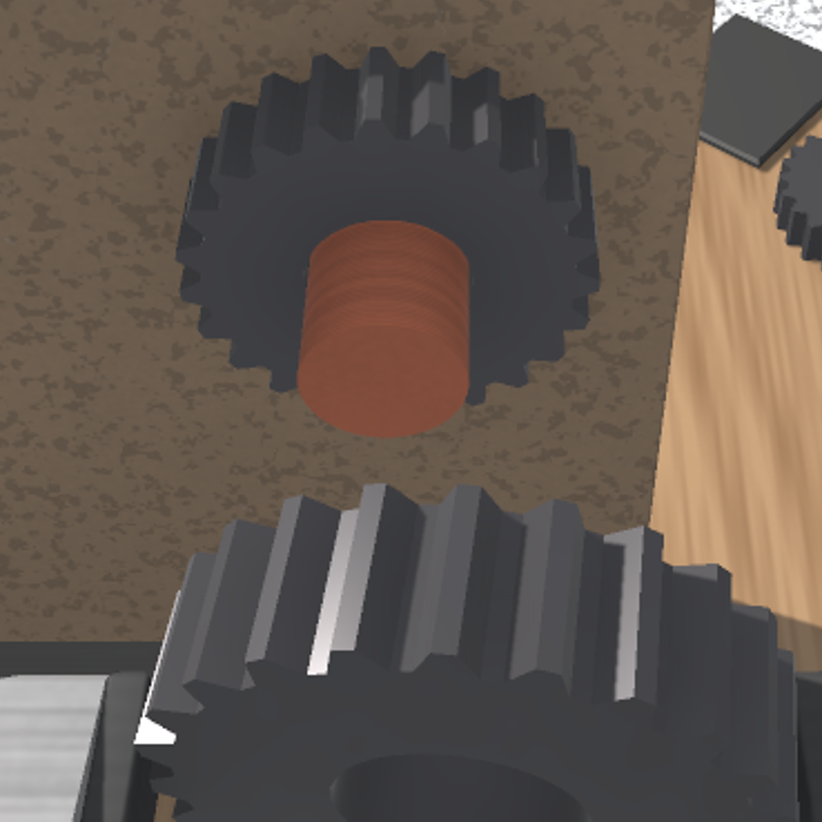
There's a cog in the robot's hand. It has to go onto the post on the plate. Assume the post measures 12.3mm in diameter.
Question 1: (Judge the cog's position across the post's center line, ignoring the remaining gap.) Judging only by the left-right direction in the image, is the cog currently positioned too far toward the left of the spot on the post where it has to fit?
No
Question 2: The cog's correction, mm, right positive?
-6.4 mm
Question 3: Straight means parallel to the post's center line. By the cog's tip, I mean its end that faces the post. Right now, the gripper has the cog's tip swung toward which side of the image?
Right
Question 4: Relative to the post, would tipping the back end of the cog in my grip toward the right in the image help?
Yes
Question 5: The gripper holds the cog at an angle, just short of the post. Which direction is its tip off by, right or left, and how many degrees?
Right, 7 degrees
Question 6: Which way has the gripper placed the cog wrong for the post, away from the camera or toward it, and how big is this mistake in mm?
Toward the camera, 12.4 mm.
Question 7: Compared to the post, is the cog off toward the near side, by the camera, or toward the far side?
Toward the near side, 12.4 mm.
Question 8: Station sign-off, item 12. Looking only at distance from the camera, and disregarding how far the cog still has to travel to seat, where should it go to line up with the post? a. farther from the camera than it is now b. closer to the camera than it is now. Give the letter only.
a
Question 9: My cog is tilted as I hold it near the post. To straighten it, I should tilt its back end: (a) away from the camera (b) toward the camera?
b
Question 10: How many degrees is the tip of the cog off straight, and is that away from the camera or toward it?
4°, toward the camera
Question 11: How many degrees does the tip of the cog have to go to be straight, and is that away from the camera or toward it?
4°, away from the camera
